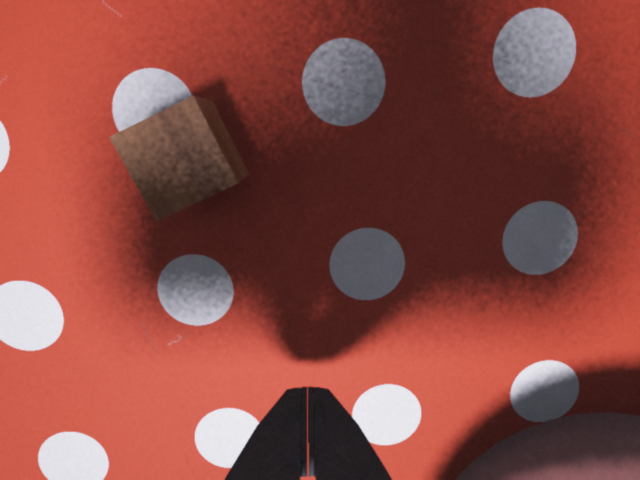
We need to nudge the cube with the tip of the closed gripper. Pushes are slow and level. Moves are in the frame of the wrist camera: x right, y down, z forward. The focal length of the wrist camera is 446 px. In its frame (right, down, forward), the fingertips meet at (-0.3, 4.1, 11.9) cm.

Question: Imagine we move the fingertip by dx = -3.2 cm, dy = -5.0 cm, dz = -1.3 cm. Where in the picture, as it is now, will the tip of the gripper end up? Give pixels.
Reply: (169, 200)

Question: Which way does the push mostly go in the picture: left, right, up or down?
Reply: up

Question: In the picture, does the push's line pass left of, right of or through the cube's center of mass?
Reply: Left of it

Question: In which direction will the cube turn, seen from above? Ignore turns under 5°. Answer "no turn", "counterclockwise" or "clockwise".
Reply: clockwise
